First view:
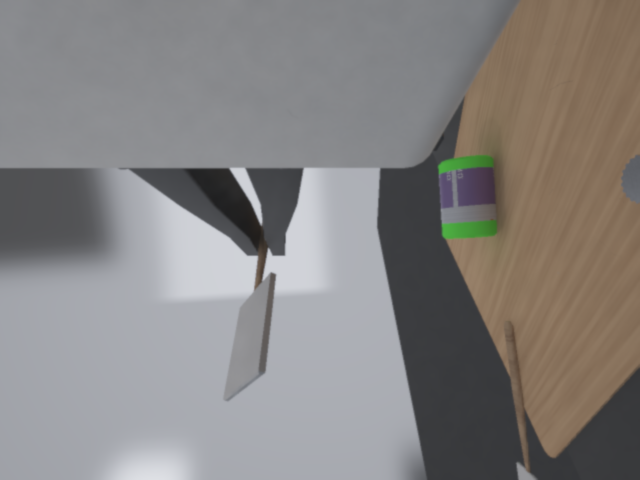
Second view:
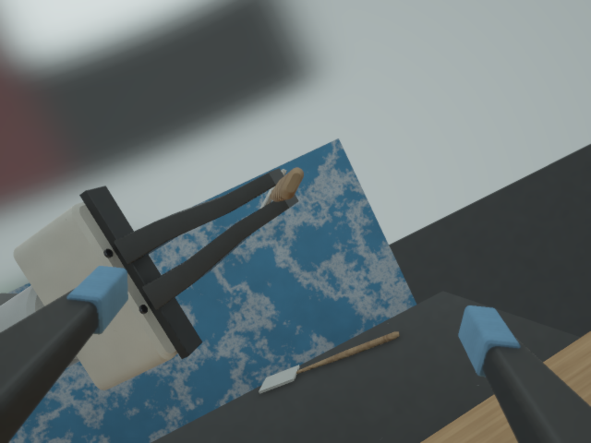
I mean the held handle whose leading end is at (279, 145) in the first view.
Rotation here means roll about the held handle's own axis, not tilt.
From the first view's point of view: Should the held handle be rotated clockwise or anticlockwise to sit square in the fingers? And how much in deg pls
32° anticlockwise

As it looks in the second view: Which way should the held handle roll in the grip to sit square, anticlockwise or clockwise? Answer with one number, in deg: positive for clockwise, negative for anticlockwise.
32

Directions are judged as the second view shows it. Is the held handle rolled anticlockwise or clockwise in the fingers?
Anticlockwise

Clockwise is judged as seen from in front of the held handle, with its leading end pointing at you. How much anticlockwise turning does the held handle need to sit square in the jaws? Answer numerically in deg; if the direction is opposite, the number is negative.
-32
